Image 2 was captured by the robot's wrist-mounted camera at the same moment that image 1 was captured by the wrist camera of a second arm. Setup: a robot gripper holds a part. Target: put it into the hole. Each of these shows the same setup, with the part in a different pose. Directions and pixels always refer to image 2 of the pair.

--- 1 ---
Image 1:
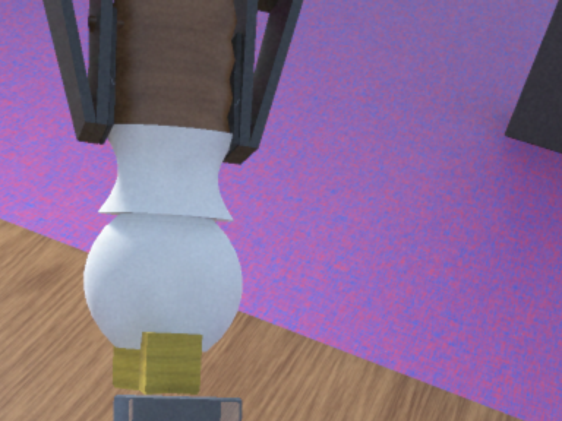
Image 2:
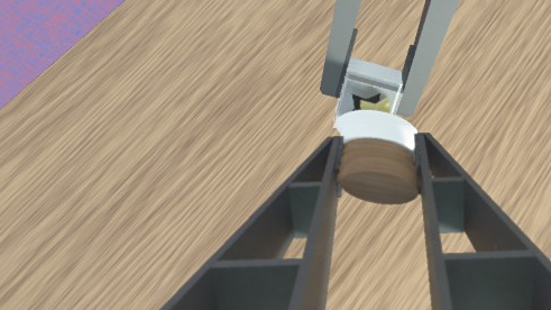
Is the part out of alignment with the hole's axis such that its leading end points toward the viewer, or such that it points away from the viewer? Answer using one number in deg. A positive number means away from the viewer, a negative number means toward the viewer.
+10
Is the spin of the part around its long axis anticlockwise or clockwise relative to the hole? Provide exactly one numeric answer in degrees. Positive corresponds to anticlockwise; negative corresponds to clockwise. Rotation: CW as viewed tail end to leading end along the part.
+6
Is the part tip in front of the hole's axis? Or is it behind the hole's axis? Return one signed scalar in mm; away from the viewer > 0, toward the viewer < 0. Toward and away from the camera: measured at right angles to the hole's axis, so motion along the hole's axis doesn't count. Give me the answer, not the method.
+0.9
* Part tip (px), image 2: (377, 115)

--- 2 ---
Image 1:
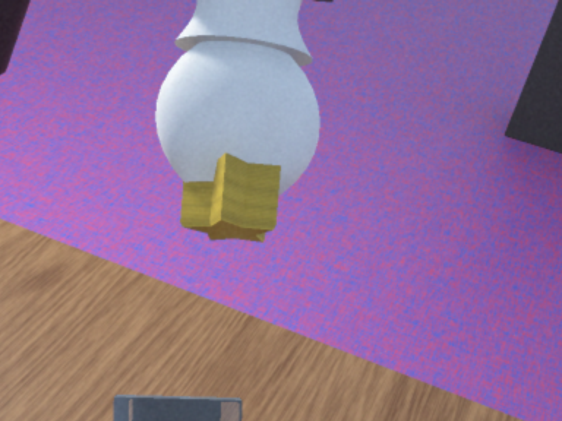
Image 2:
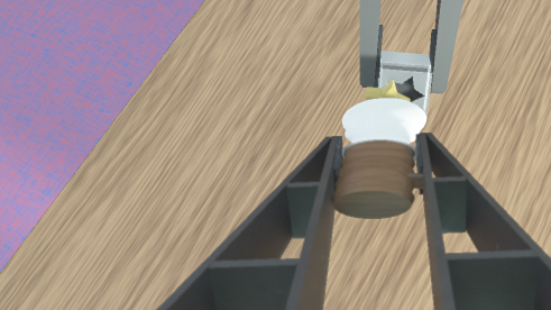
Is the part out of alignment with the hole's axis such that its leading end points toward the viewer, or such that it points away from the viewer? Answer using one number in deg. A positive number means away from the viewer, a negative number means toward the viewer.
+2
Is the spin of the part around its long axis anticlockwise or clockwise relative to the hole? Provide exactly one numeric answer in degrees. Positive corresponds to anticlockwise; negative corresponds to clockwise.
+7
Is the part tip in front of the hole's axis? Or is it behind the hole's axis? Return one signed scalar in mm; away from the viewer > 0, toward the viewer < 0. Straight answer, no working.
-9.3
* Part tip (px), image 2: (386, 98)

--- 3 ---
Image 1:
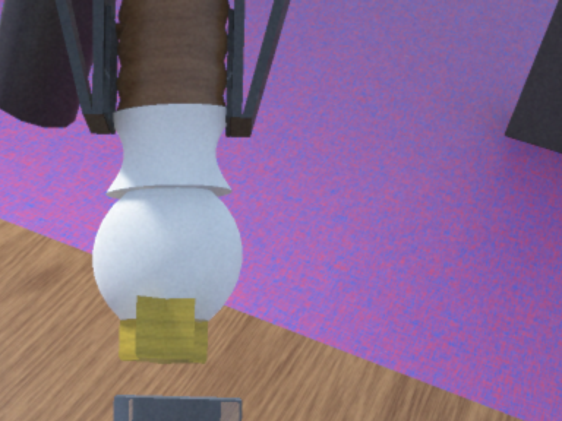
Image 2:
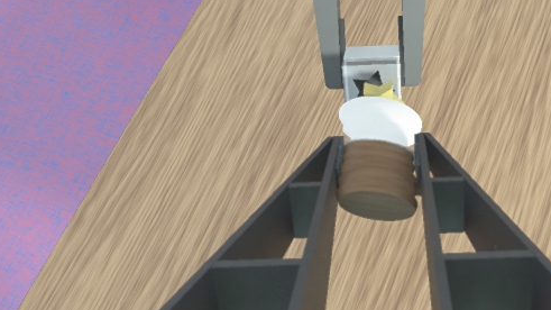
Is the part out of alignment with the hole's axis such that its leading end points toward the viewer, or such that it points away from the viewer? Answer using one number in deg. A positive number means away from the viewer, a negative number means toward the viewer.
0
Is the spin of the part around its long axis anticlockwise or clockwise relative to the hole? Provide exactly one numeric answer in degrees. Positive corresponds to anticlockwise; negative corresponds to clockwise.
-12
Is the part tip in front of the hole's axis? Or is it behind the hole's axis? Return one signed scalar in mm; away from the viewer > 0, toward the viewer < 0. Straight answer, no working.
-0.3
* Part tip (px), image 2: (381, 97)

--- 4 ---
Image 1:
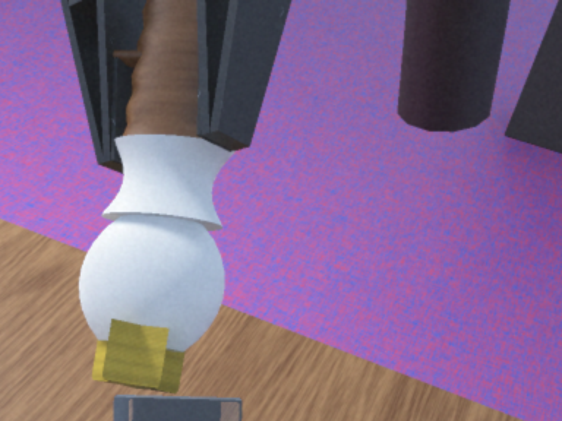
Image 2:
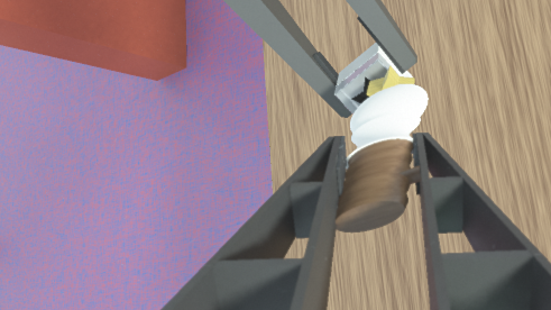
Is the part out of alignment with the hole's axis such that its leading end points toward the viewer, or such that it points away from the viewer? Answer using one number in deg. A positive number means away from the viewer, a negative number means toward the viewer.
-6
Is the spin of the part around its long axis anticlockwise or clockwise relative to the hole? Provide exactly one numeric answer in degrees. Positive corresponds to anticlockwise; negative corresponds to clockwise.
-16
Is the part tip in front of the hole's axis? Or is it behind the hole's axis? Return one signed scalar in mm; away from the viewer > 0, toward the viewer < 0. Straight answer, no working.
-5.3
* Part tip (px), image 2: (393, 85)

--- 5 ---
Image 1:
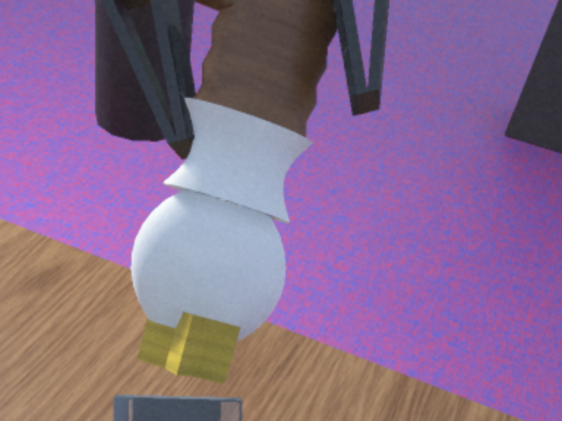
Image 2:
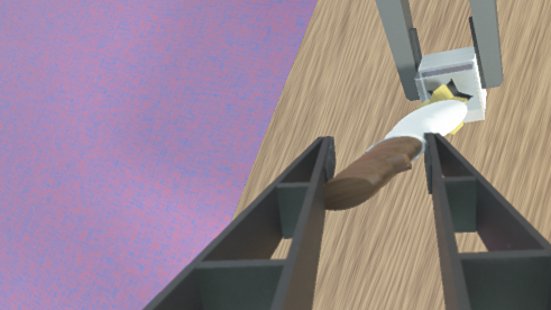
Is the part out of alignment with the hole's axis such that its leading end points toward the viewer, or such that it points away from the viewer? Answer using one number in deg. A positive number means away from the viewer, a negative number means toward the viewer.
+4
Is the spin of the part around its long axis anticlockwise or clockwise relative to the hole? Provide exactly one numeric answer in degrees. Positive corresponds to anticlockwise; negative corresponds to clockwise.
+16
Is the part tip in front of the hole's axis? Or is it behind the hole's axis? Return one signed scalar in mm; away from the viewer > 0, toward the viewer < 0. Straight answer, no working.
0.0
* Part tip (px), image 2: (448, 106)
